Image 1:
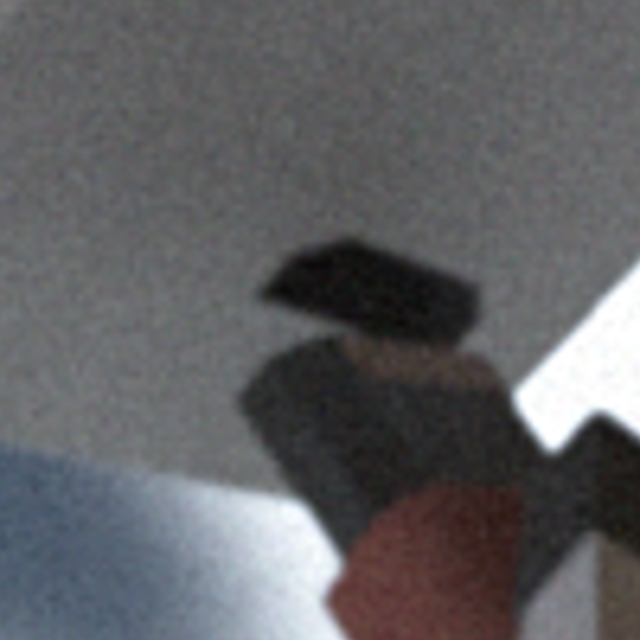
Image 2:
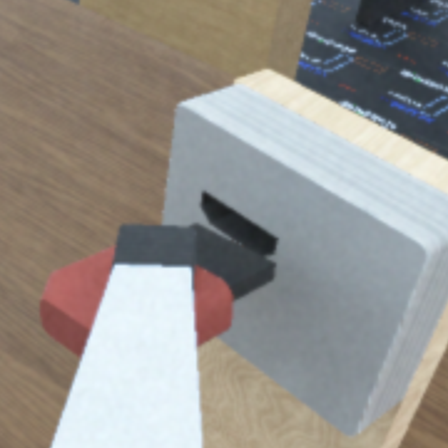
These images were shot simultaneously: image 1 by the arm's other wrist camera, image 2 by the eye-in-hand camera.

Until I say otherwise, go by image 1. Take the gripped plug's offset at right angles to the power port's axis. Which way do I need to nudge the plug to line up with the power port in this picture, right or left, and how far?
Right, 4 mm

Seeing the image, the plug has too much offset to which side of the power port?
The left

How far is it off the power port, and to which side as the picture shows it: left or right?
4 mm to the left

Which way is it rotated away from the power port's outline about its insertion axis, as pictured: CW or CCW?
CCW

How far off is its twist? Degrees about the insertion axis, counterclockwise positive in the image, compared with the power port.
+8

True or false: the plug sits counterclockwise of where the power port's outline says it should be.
True.

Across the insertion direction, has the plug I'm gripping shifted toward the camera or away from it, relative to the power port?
It has shifted toward the camera.

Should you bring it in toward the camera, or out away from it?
Out away from it
